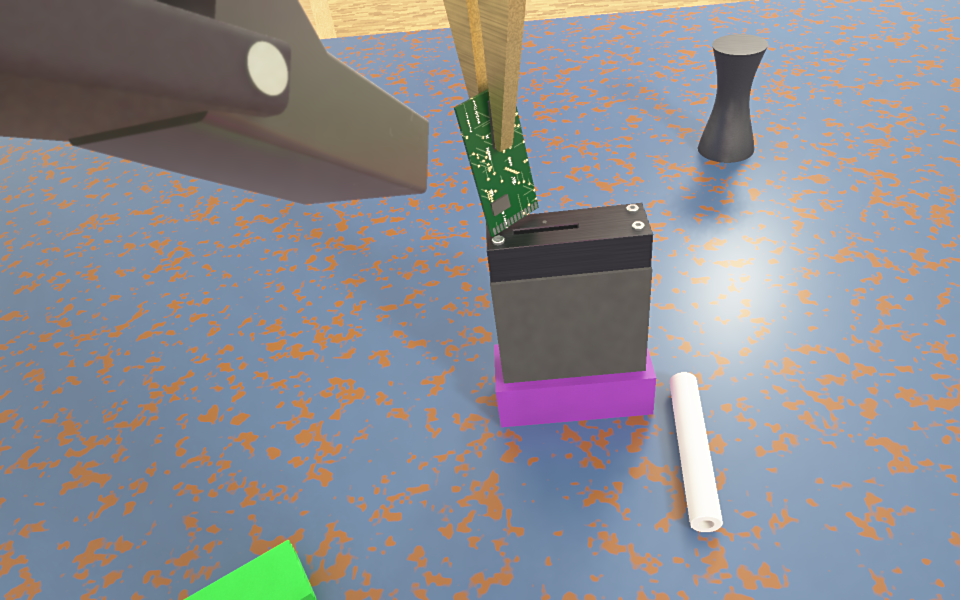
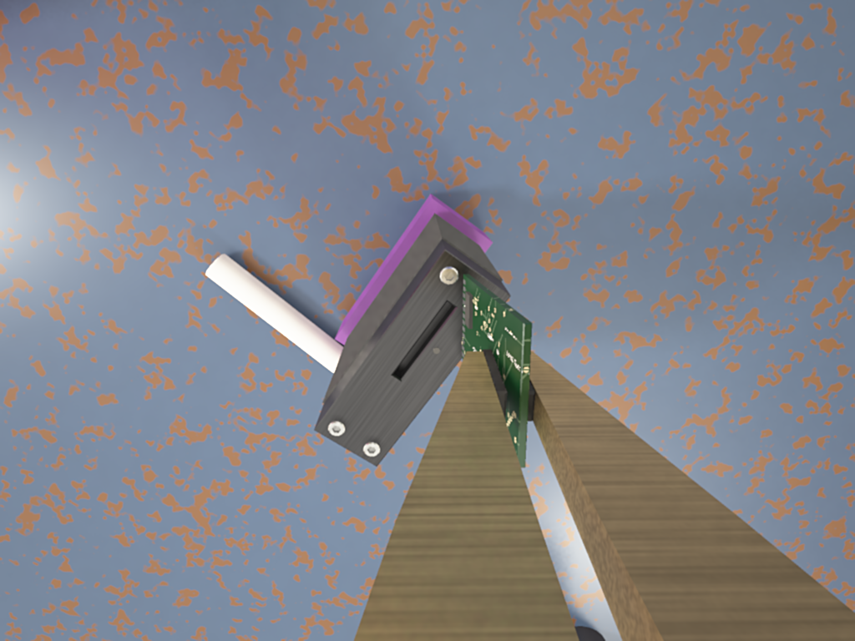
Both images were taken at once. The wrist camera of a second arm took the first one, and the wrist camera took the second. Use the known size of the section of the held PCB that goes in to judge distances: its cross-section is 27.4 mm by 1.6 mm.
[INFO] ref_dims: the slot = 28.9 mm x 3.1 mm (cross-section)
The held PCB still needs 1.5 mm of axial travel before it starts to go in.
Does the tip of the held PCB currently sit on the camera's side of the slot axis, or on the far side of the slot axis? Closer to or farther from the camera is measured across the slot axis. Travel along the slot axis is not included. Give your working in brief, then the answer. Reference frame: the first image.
The first image: leading end at (514,221), slot at (545,228)
The second image: leading end at (465,319), slot at (423,341)
Let g be the gap along the axis, d the offset away from the first image's camera, and s the offset to the right in the first image
s ≈ -13.5 mm
In the first image it looks 4.2 mm out along the axis: 0.81 g + 0.59 d + 0.02 s = 4.2
In the second image it looks 12.6 mm across the axis (right is positive): 0.79 d - 0.62 s = 12.6
Solving: g = 1.6 mm, d = 5.4 mm
Answer: far side
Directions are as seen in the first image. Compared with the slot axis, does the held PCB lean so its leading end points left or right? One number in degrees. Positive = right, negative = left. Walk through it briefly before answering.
Leading end at (514,221)
50 mm back along its center line: (490,122)
If it were straight, that would be at (504,120)
The difference has a component of 14.8 px left
At about 2.46 px/mm, that's 14.8 / 2.46 = 6.0 mm
Its tail end leans asin(6.0 / 50) = 7° that way, so its leading end points right
Answer: 7
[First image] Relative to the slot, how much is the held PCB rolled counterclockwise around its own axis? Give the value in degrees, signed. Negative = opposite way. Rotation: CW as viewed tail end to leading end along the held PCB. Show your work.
Across its leading end, its midline runs from (491,236) to (537,207)
Matched to the slot, that would run from (485,227) to (544,215)
So it's rolled about 35° counterclockwise
Answer: 35
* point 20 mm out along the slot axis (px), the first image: (543,190)
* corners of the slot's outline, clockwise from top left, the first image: (513,230), (577,223), (578,227), (513,234)
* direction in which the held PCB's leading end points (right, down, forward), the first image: [0.23, 0.74, 0.64]
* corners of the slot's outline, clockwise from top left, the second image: (447,301), (455,307), (401,379), (392,374)
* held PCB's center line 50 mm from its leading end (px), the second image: (506,373)
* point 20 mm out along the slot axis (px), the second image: (424,368)
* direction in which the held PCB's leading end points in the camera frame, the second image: [-0.09, -0.22, 0.97]
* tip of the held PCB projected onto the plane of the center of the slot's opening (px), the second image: (464,318)
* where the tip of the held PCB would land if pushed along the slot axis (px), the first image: (515,224)
